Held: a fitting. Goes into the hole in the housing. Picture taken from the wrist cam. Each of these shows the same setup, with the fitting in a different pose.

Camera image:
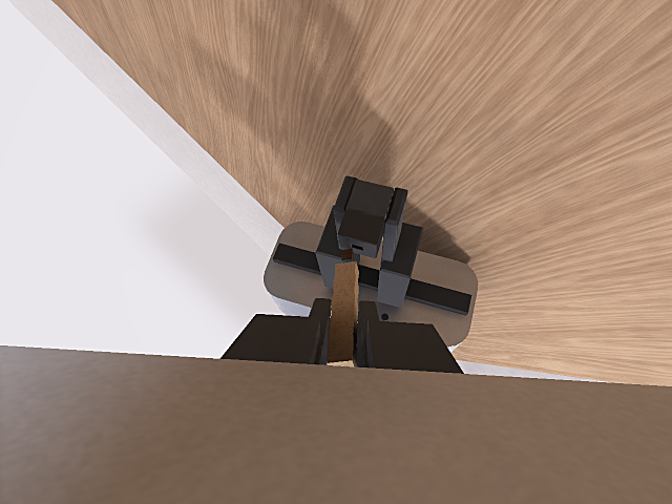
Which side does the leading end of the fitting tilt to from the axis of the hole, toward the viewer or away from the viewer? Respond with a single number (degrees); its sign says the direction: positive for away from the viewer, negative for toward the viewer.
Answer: +33
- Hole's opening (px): (357, 247)
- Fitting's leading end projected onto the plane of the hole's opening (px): (349, 248)

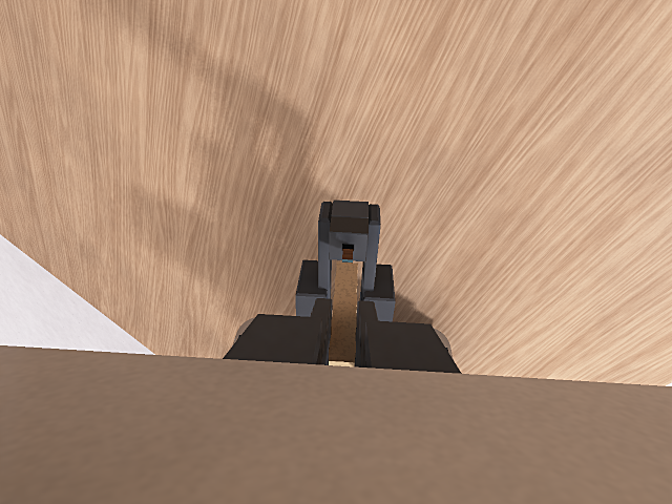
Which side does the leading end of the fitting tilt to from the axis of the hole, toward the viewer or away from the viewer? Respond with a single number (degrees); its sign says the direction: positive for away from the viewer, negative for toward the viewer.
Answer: 0
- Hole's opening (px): (348, 247)
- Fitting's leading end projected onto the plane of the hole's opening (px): (348, 247)

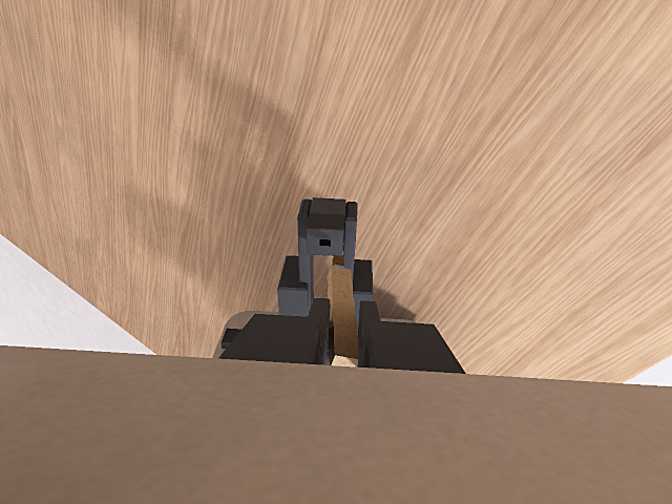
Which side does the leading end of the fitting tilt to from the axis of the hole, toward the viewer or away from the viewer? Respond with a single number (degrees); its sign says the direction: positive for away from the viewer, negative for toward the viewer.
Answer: +6
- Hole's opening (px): (324, 242)
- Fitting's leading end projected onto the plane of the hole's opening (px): (339, 243)

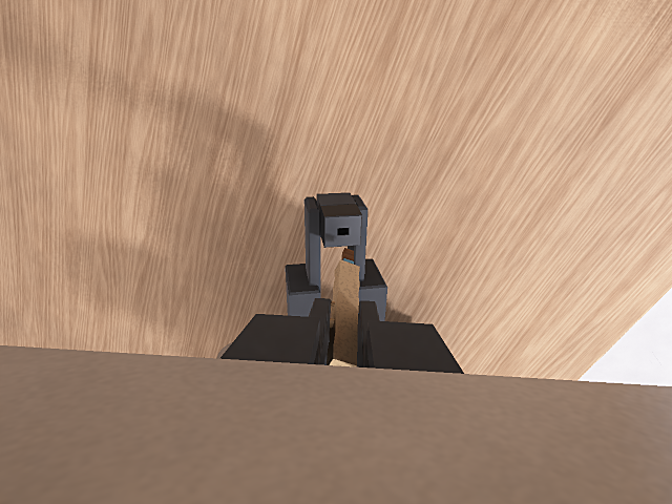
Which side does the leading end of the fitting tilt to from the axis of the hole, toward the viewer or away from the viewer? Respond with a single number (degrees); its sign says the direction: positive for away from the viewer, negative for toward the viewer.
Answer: -3
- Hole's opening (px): (343, 231)
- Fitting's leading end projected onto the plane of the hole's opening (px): (344, 241)

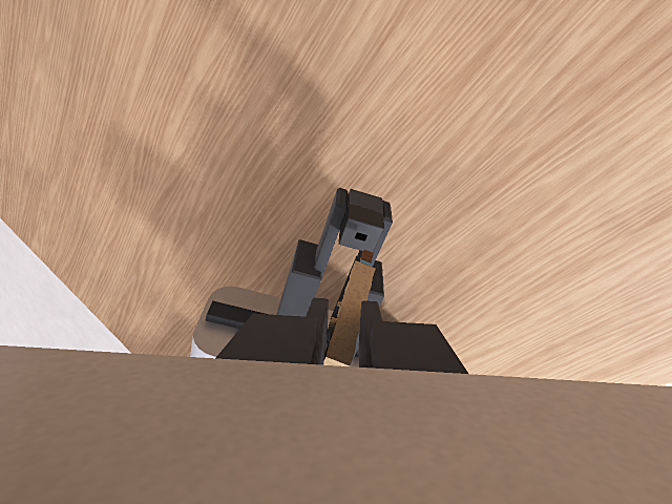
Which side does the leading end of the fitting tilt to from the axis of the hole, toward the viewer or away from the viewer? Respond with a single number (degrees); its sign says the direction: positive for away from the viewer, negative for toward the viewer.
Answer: 0
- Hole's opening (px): (360, 236)
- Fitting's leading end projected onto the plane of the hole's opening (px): (367, 237)

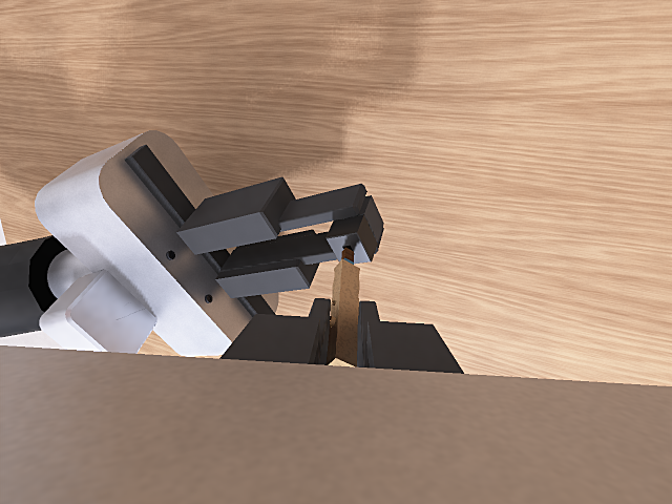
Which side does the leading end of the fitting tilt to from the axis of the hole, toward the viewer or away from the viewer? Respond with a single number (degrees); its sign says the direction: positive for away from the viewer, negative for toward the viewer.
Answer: +10
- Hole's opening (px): (348, 250)
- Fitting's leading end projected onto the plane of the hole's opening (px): (348, 250)

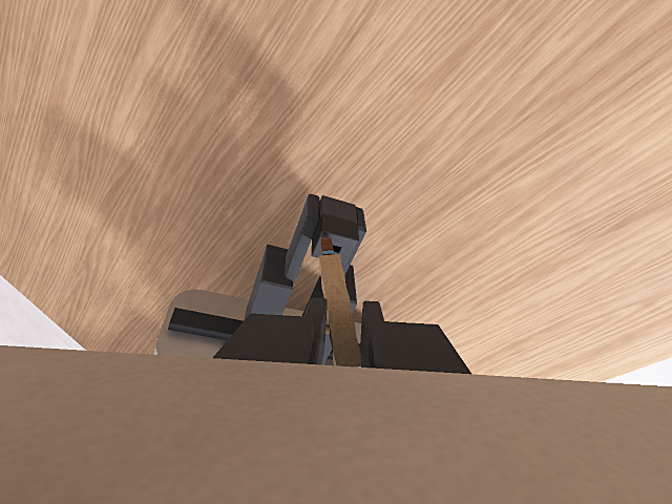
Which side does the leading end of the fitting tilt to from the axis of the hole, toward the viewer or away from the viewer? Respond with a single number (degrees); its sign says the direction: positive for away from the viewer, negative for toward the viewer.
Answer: -5
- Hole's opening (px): (335, 248)
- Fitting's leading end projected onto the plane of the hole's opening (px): (325, 236)

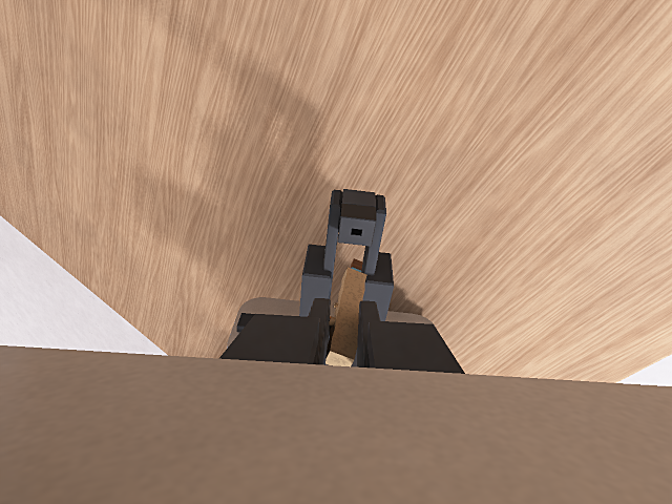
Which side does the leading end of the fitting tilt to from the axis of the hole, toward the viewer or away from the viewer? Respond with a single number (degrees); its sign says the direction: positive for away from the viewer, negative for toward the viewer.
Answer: +8
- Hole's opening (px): (356, 232)
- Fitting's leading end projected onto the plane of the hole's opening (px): (357, 234)
